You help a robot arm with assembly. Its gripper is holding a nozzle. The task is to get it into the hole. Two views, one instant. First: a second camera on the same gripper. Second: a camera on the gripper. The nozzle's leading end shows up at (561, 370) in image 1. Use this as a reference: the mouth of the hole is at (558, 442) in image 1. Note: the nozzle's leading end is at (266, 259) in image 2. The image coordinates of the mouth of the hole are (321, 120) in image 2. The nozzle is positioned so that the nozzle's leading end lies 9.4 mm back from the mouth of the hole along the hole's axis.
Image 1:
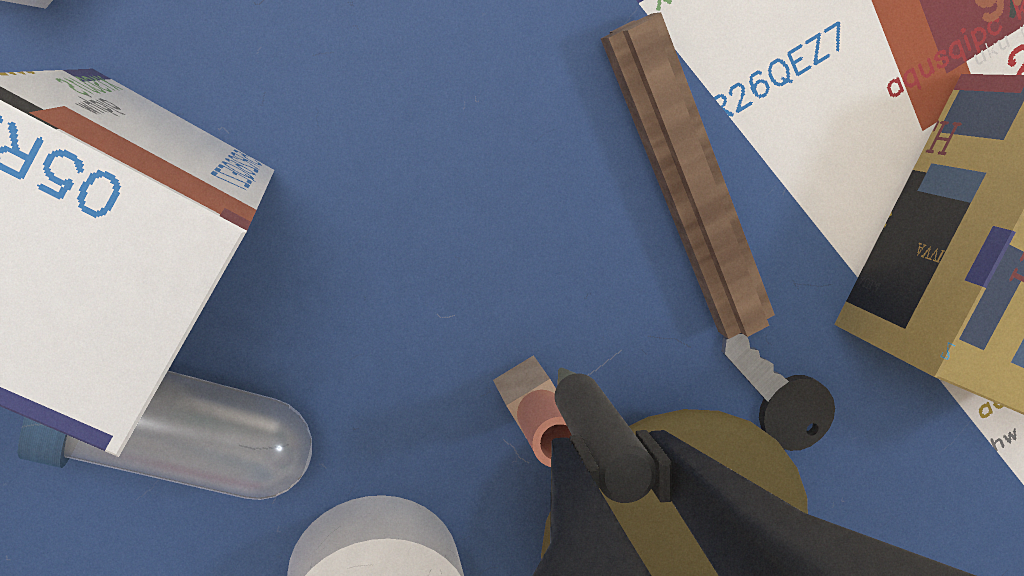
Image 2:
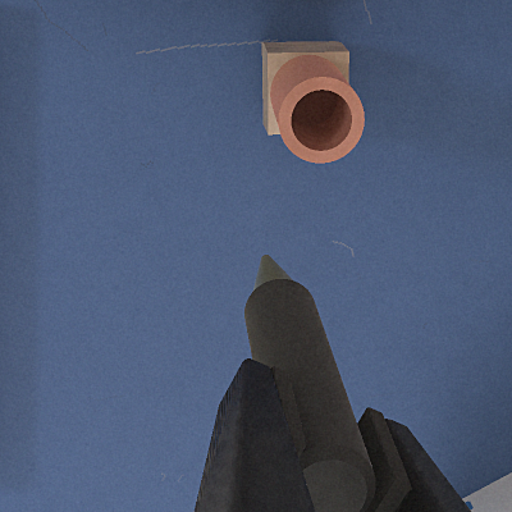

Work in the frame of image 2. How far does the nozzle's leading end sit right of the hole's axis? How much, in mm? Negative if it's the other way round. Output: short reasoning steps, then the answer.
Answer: Tip at (266, 259), hole at (321, 120)
Gap along the axis ≈ 9.4 mm
Pushed straight in, it lands at (263, 240)
Its miss has a component of 57.6 px left
Scale that way ≈ 6.79 px/mm
Offset = 57.6 / 6.79 = 8.5 mm
Final answer: -8.5
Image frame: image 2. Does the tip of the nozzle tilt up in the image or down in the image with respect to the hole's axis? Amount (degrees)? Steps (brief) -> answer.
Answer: Tip at (266, 259)
50 mm back along its center line: (310, 424)
If it were straight, that would be at (290, 410)
The difference has a component of 14.8 px down in the image
At about 8.9 px/mm, that's 14.8 / 8.9 = 1.7 mm
Its back end leans asin(1.7 / 50) = 2° that way, so its tip points up in the image
Final answer: up, 2°
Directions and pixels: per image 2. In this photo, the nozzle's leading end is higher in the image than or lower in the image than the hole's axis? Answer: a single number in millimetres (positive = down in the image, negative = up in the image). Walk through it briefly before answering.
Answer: Tip at (266, 259), hole at (321, 120)
Gap along the axis ≈ 9.4 mm
Pushed straight in, it lands at (263, 240)
Its miss has a component of 119.1 px down in the image
Scale that way ≈ 6.68 px/mm
Offset = 119.1 / 6.68 = 17.8 mm
Final answer: 17.8
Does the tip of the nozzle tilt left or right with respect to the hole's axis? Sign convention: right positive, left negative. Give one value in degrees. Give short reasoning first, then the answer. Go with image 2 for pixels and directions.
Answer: Tip at (266, 259)
50 mm back along its center line: (310, 424)
If it were straight, that would be at (290, 410)
The difference has a component of 19.9 px right
At about 9.83 px/mm, that's 19.9 / 9.83 = 2.0 mm
Its back end leans asin(2.0 / 50) = 2° that way, so its tip points left
Final answer: -2
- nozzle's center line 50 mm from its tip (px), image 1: (609, 446)
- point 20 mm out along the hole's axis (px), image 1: (578, 473)
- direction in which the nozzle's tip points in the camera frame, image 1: [-0.10, -0.16, 0.98]
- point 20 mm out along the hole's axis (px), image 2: (336, 150)
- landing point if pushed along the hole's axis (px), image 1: (553, 360)
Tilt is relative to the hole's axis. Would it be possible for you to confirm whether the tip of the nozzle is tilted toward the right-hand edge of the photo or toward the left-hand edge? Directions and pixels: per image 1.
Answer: It is tilted toward the right-hand edge.
